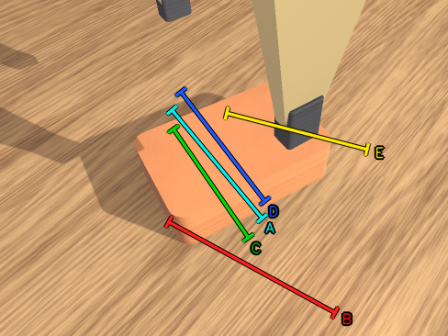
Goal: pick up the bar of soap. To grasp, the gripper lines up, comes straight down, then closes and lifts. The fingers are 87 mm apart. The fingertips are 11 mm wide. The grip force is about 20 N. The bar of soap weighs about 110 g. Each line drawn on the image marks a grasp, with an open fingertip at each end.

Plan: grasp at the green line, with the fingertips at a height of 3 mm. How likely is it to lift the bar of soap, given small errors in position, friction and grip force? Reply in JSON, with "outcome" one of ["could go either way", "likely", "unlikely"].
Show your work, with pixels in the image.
Open fingertips: [173, 129] and [248, 237]
Way in: clear.
The fingers overlap it by 24 mm from their tips.
Width at the pads: 58 mm
Once gripped, the pads press on it head-on.
Weight: about 110 g
Center of mass: [233, 156], 17 mm horizontally from the middle of where it's gripped
The pads can hold that.
Answer: {"outcome": "likely"}
